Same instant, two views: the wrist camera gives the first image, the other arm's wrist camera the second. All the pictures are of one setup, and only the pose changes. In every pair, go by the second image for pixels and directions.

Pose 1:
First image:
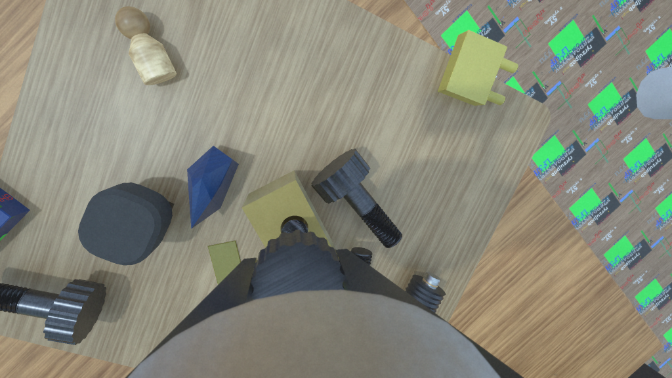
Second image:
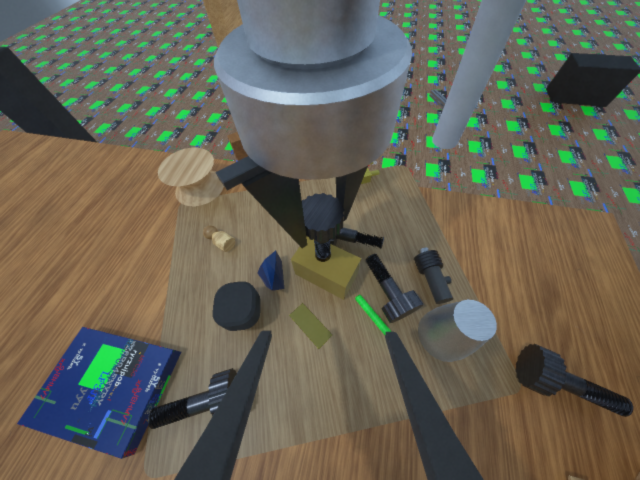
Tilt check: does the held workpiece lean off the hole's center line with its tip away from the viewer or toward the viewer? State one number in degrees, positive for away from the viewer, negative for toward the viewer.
0.0
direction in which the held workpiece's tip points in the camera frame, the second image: [0.04, 0.51, 0.86]

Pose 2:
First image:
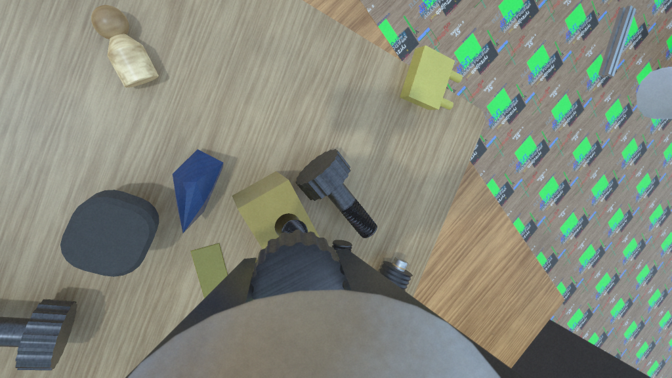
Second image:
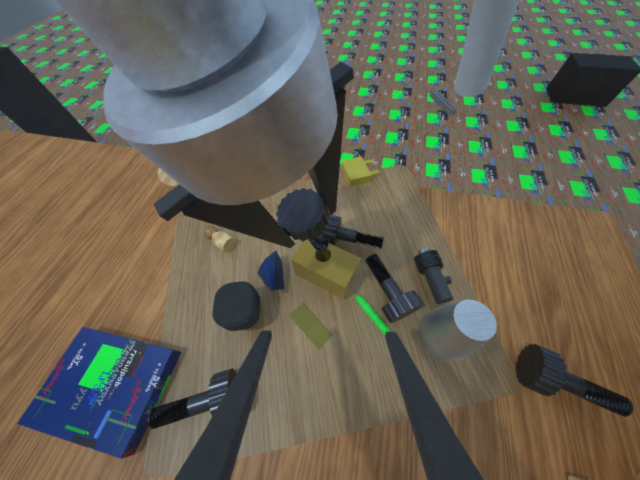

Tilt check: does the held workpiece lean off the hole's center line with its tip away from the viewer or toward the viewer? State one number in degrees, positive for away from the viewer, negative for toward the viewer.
+7.0
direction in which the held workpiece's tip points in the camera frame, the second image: [0.23, 0.39, 0.89]

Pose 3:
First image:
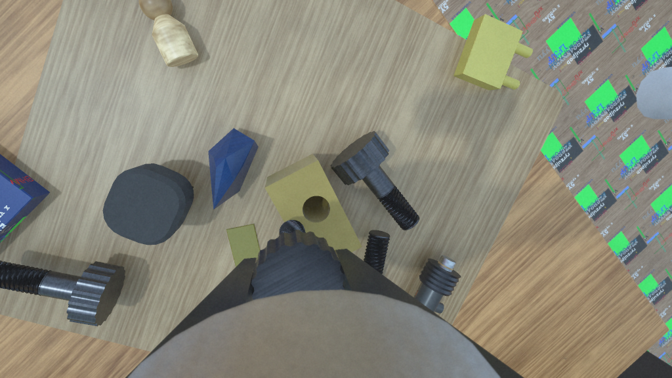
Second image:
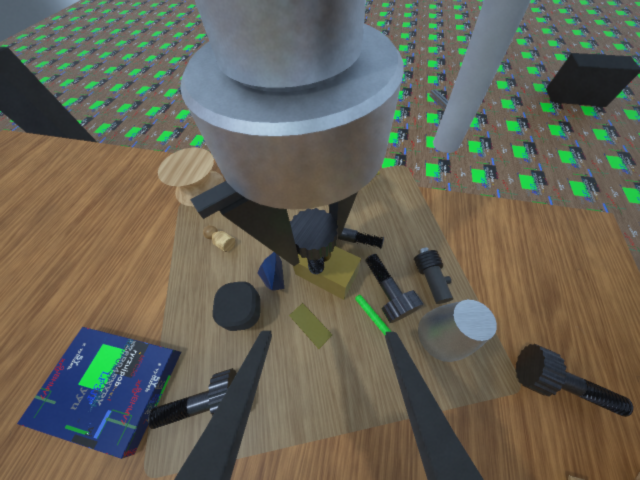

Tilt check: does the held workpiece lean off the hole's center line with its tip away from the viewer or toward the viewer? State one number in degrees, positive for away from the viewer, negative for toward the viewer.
-0.4
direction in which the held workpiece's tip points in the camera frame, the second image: [0.03, 0.52, 0.85]

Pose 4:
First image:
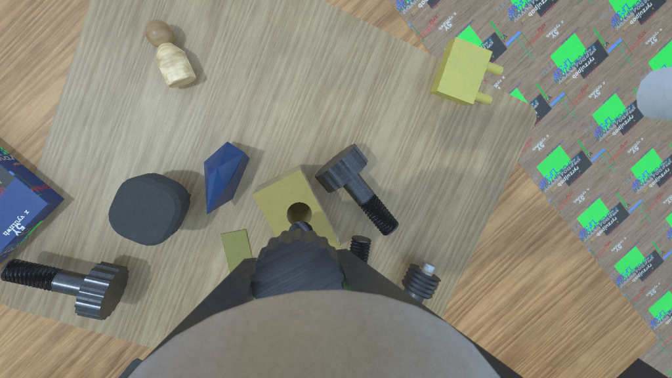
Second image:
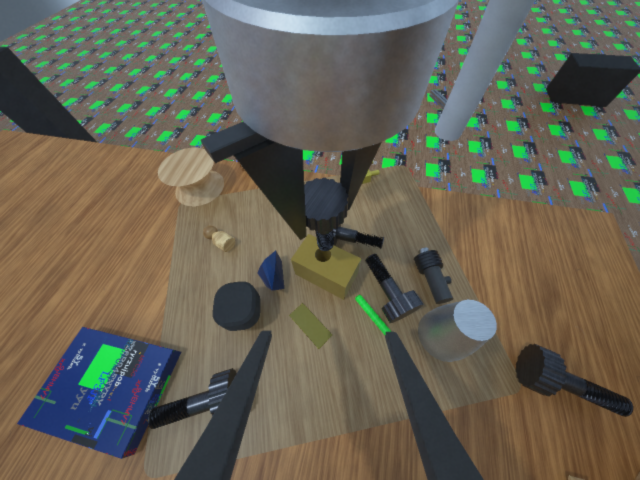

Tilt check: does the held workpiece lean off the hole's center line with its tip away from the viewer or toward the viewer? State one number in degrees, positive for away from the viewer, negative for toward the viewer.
+1.8
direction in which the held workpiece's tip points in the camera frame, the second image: [0.06, 0.49, 0.87]
